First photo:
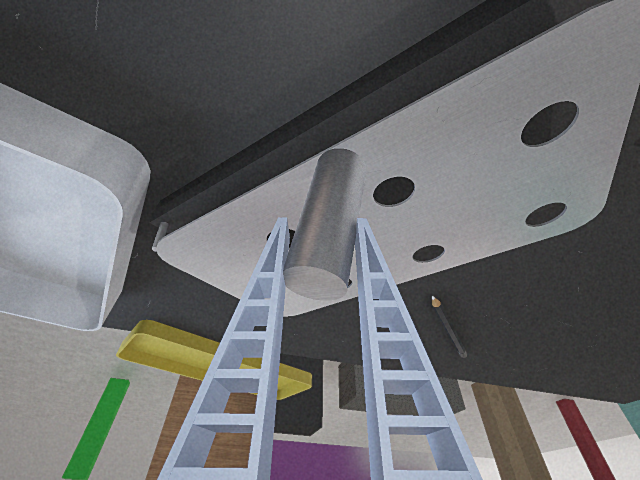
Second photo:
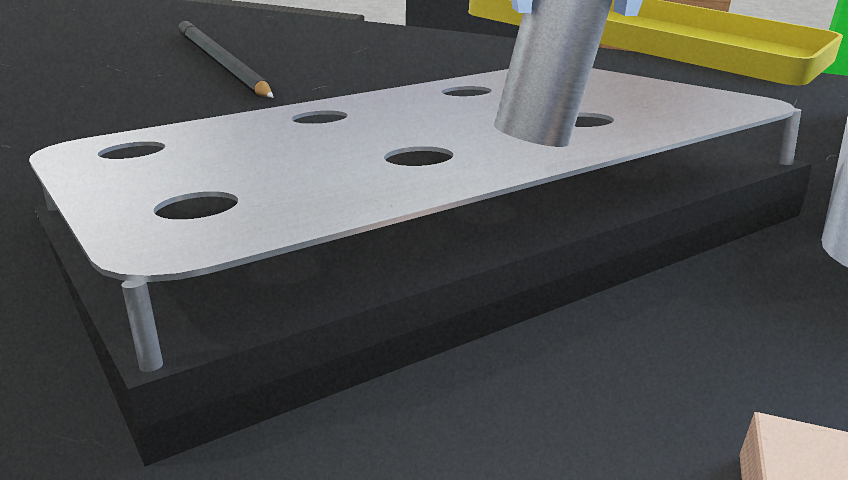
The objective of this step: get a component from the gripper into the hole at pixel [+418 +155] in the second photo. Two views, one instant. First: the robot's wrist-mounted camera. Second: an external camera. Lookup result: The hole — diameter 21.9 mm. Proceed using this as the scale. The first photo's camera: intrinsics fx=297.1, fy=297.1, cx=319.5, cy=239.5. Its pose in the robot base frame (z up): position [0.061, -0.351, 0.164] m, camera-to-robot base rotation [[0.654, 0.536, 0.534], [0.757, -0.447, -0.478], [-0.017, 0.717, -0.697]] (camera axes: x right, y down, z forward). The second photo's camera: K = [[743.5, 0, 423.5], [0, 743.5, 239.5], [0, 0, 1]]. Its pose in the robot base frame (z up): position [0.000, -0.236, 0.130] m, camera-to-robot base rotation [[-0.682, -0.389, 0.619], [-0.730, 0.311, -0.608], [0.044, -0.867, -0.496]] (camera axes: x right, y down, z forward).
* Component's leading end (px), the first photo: (341, 169)
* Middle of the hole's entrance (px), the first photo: (393, 192)
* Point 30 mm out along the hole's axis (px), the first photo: (407, 238)
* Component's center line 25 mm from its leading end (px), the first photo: (330, 213)
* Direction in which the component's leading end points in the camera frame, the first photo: [0.20, -0.79, 0.58]
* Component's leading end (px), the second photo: (531, 134)
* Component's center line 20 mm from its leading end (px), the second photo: (551, 61)
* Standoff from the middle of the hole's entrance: 12 mm
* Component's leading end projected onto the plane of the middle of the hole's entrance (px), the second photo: (530, 177)
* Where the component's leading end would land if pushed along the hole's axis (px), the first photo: (338, 151)
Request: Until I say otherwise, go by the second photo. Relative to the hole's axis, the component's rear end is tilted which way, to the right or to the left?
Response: Right
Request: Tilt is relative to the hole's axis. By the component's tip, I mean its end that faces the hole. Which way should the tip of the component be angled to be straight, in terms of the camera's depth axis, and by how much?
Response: Away from the camera, 2°
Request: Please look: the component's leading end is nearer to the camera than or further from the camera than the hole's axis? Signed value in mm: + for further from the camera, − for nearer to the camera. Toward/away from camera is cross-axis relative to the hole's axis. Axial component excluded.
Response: -24
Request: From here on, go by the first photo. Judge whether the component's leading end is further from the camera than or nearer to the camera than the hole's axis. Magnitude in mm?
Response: 35 mm nearer
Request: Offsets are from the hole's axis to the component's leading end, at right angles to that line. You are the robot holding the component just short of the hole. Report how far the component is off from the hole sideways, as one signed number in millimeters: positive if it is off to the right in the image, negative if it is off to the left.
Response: -21 mm
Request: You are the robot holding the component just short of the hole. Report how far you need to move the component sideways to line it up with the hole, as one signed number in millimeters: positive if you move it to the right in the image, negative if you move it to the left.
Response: +21 mm
